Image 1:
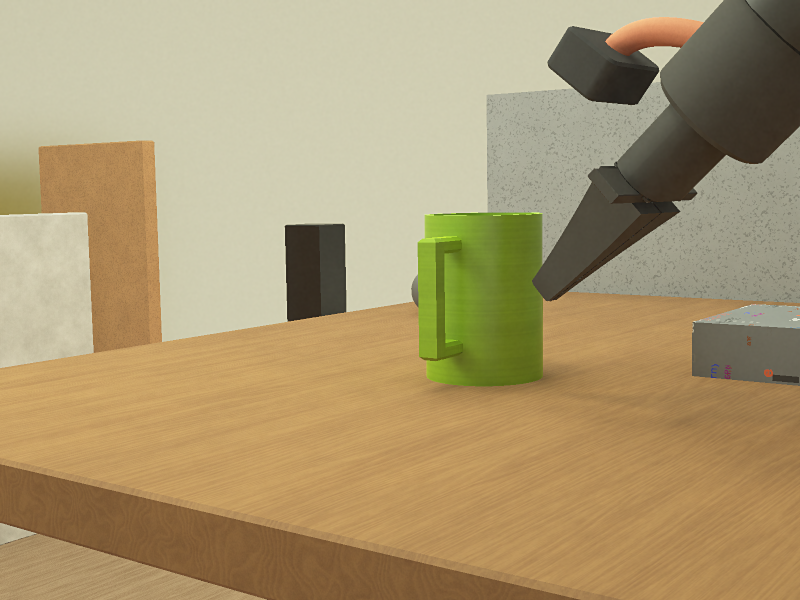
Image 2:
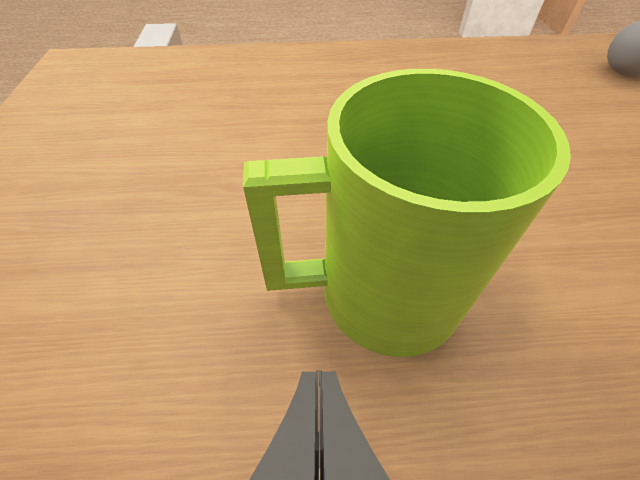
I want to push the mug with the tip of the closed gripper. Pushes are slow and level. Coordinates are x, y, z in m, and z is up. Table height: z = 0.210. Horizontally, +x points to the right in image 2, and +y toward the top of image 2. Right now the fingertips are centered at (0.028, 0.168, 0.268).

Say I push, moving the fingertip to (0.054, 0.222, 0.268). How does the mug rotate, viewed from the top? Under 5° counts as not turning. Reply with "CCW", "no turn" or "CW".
no turn
